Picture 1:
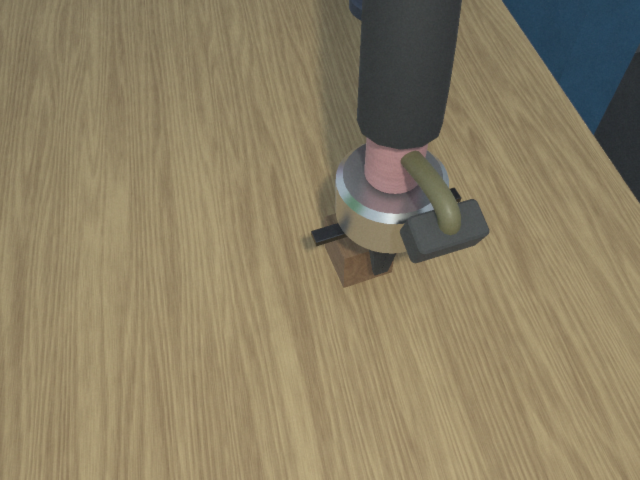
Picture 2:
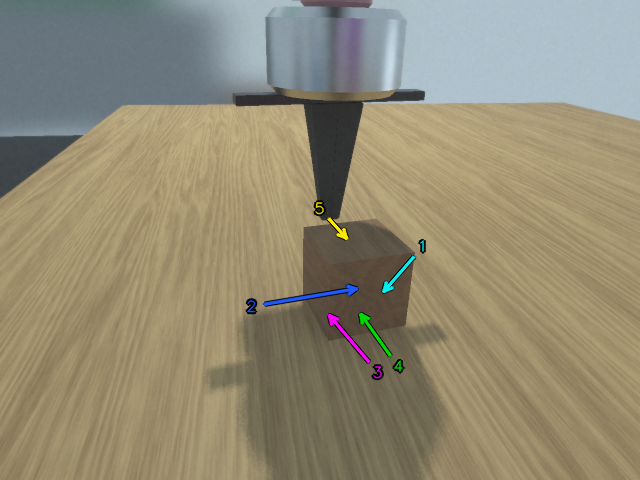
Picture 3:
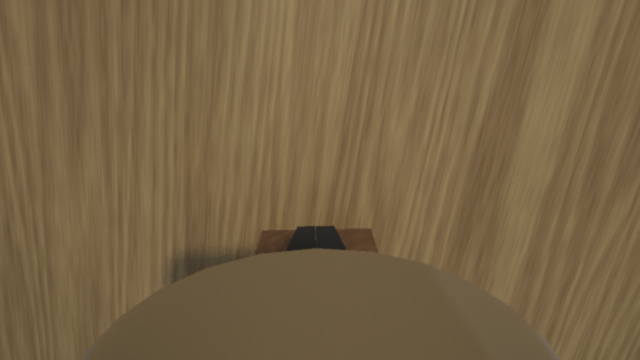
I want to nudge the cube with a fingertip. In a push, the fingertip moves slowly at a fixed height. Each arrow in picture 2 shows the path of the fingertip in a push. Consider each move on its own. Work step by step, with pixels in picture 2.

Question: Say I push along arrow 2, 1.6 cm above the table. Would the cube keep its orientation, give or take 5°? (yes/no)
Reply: Center of mass: (353, 275)
Path: (265, 304) to (356, 288)
The line of the push goes through the center of mass.
That leaves almost no lever to turn it.
Answer: yes

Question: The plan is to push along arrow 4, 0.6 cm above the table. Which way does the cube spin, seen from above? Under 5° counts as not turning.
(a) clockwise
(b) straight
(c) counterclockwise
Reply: Center of mass: (353, 275)
Path: (389, 355) to (360, 314)
The line of the push goes through the center of mass.
That leaves almost no lever to turn it.
Answer: b

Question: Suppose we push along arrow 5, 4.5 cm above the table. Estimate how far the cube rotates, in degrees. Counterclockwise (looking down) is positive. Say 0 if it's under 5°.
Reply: Center of mass: (353, 275)
Path: (329, 219) to (346, 238)
The line of the push goes through the center of mass.
That leaves almost no lever to turn it.
Answer: 0
